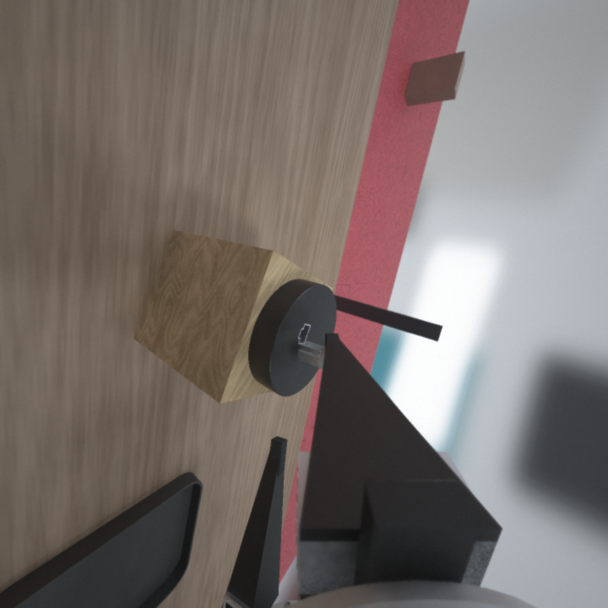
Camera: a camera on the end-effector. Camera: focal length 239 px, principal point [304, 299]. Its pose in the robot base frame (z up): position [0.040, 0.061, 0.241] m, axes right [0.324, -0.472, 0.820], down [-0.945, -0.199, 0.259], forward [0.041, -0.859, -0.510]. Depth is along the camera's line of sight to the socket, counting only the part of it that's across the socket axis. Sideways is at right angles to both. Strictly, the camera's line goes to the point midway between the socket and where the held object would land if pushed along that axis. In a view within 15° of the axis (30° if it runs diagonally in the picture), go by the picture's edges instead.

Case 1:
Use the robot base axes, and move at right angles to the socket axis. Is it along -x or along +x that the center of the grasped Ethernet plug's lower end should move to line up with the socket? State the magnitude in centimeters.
+x, 1.01 cm

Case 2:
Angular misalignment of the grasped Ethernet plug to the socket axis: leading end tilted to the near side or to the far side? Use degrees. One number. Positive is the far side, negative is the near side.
4

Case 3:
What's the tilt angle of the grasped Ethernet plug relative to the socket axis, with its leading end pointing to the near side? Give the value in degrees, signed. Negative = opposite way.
-4

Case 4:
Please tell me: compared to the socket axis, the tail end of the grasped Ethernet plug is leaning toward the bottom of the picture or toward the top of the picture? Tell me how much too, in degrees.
Up, 4°

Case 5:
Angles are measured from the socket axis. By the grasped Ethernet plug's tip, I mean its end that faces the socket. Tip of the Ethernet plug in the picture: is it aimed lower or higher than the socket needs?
lower

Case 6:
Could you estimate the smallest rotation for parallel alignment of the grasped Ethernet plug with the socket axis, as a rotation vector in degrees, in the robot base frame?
[3, -4, 0]

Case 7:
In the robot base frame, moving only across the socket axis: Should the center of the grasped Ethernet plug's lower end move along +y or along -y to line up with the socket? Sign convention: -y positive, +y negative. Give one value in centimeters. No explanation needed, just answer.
-0.01

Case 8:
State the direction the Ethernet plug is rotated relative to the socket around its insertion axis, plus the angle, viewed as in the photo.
counterclockwise, 27°

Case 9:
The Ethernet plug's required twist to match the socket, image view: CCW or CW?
CW

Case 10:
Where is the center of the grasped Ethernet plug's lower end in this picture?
[302, 350]

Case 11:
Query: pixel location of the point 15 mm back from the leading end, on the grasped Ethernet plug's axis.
[322, 357]

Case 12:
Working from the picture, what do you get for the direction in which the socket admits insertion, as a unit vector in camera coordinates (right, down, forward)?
[-0.82, -0.26, 0.51]

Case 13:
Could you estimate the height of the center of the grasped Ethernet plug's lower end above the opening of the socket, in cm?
0.26 cm

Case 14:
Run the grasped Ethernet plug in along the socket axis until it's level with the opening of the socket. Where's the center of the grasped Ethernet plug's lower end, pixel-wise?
[299, 348]

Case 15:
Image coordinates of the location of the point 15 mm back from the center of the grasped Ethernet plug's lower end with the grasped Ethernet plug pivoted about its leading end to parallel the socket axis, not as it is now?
[322, 359]

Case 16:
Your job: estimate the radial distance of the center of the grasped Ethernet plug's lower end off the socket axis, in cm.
1.01 cm
